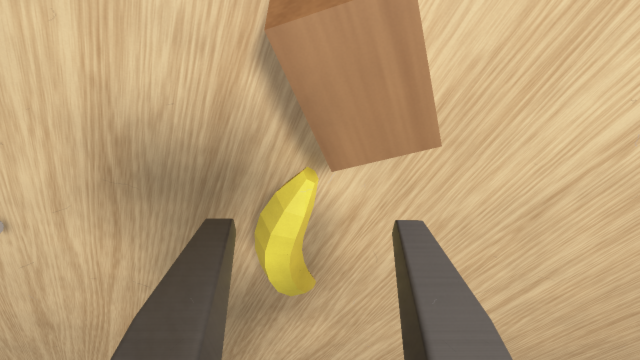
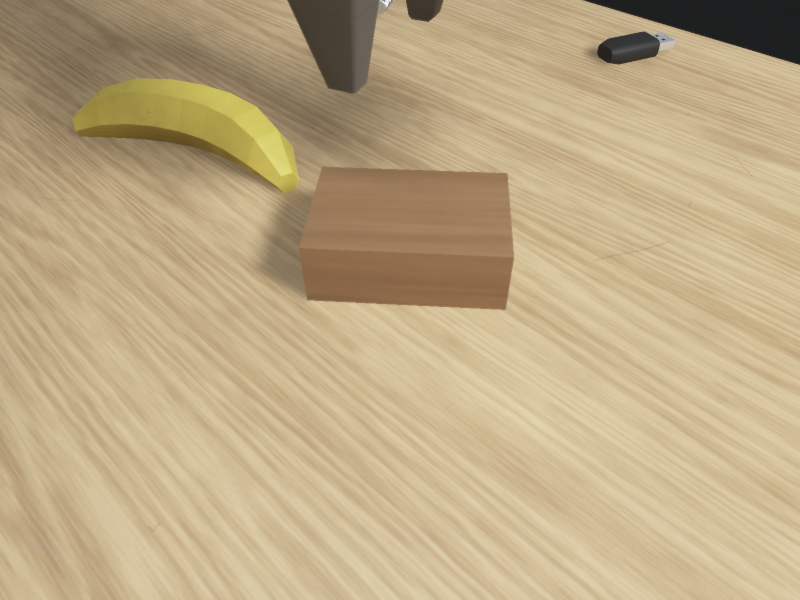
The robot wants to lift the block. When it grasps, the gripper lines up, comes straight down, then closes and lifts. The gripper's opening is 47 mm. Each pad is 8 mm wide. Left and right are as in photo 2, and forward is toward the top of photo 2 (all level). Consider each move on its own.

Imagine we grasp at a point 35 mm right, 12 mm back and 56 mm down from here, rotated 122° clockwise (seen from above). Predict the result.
It slips out as the fingers close.

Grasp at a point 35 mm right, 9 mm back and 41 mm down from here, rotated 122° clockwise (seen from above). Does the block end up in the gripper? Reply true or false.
false

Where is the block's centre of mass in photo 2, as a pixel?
(409, 235)
